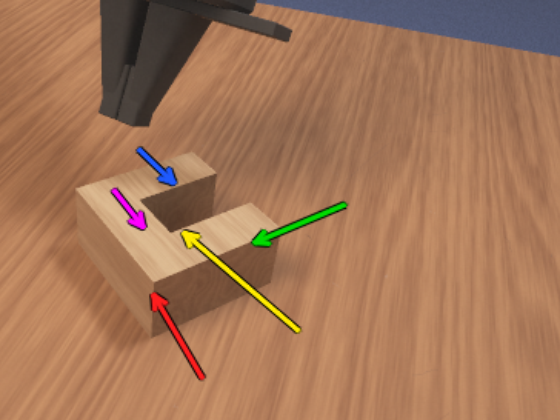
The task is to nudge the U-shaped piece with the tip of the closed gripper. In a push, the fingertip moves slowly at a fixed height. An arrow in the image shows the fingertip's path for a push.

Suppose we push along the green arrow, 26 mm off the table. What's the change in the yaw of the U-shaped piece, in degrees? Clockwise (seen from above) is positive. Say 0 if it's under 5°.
13
